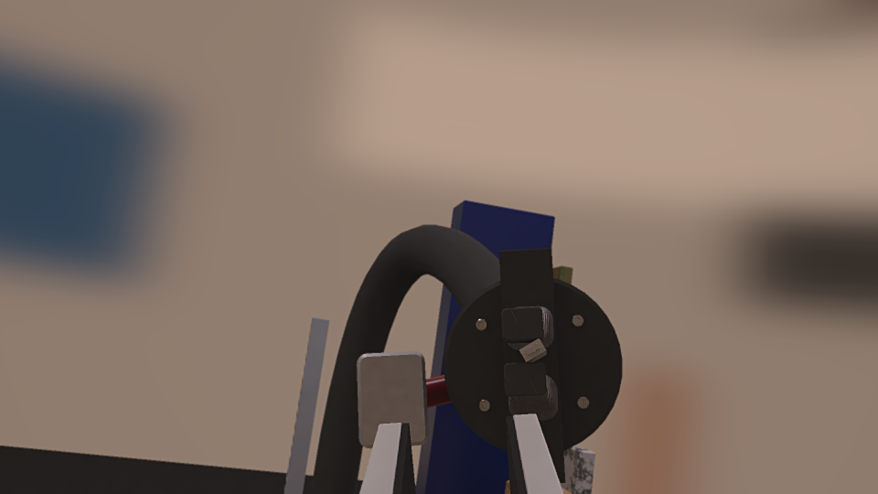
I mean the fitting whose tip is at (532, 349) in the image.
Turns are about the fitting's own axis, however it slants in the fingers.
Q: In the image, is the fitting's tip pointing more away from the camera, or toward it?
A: Toward

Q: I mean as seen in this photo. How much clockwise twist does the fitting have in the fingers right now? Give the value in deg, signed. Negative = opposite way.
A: -28.0

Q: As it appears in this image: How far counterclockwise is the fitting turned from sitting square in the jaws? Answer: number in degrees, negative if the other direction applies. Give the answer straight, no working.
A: 28.0

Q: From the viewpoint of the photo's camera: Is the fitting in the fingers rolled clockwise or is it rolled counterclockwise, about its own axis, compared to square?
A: Counterclockwise
